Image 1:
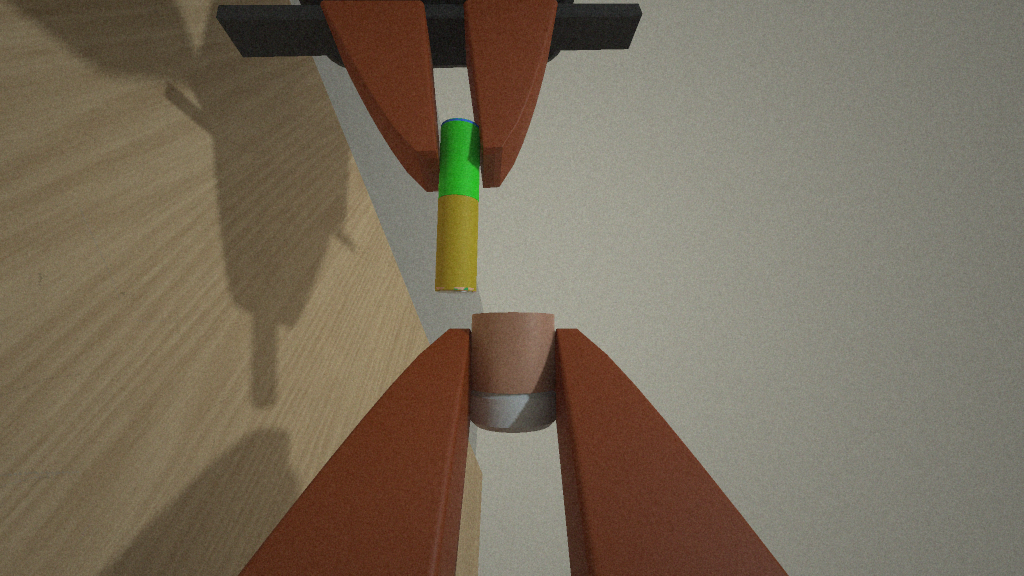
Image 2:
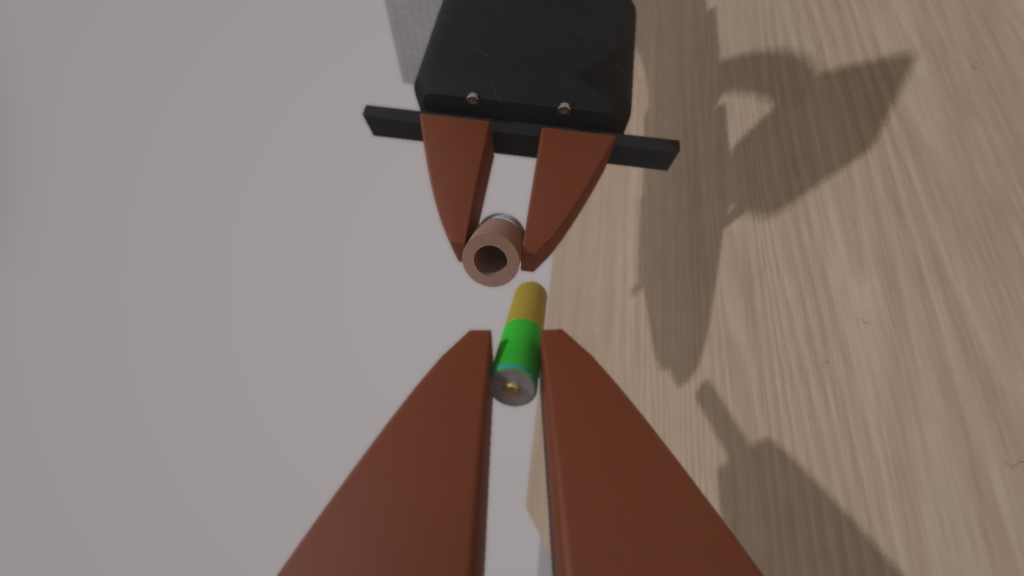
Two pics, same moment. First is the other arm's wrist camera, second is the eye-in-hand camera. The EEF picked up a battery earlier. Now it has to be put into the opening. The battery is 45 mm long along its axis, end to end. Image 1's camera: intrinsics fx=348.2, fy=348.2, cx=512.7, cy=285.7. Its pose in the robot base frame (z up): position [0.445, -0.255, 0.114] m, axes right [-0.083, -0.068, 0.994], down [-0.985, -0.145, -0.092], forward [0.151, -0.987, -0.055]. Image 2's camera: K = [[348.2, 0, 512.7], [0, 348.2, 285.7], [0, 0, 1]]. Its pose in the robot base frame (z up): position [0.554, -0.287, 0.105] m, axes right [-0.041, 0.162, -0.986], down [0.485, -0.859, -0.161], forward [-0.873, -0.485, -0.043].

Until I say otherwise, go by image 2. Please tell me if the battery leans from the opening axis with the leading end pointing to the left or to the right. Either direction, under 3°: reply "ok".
ok
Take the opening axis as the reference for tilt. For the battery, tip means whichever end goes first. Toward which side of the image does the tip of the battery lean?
Right
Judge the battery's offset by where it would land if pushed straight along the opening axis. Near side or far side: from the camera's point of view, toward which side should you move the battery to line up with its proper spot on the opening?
Near side
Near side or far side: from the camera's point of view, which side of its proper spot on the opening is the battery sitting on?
Far side
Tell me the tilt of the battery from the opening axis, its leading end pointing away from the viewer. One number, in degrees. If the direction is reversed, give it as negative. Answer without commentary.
4
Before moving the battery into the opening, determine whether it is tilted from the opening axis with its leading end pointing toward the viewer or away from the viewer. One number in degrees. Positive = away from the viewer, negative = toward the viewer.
4
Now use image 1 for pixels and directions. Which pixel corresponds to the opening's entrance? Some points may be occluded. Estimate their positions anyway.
(513, 315)
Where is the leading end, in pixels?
(455, 292)
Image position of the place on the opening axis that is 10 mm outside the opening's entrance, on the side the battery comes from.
(513, 273)
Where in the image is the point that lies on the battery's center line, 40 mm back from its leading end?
(460, 142)
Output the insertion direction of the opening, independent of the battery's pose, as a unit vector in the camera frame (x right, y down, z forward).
[0.00, 0.99, -0.15]
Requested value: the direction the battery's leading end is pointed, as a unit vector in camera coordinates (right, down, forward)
[-0.02, 1.00, -0.08]
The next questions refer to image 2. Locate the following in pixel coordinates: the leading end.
(530, 295)
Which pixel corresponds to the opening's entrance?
(490, 261)
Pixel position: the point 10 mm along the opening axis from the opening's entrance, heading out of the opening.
(484, 274)
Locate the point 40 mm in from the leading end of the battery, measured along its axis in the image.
(514, 375)
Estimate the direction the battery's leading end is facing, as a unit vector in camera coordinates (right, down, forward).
[0.13, -0.41, 0.90]
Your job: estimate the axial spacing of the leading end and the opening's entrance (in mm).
6.2 mm
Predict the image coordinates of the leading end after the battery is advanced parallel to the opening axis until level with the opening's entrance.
(532, 286)
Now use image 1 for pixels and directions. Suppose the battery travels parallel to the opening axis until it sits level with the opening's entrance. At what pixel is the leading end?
(455, 316)
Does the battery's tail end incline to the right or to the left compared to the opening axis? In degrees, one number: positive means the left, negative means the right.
-1
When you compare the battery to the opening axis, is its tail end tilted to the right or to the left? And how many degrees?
right, 1°
